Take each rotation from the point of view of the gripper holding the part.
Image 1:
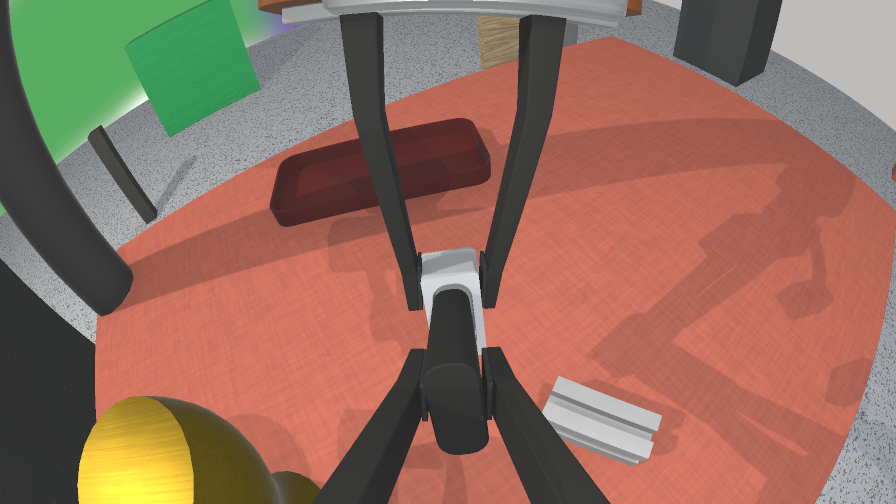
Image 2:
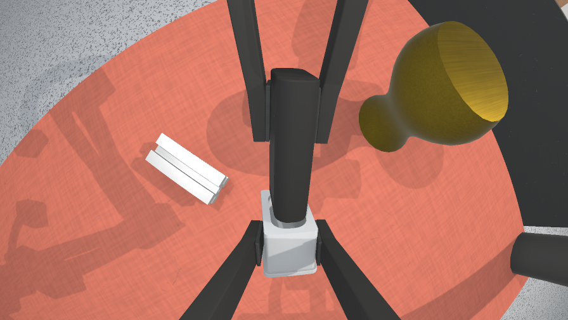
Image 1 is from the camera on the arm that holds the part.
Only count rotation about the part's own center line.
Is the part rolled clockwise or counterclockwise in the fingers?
Counterclockwise
